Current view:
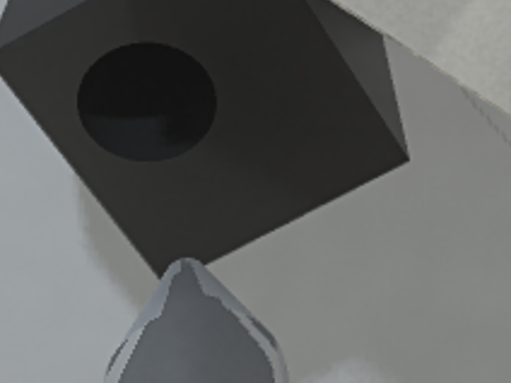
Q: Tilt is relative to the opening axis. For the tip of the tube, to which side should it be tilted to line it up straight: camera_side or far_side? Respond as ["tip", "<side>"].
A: ["tip", "camera_side"]
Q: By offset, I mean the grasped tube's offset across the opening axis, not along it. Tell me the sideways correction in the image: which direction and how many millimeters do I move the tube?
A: Left, 6.9 mm
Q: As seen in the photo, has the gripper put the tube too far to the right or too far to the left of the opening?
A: It has put it too far to the right.
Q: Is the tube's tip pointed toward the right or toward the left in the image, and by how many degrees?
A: Toward the left, 6.0°
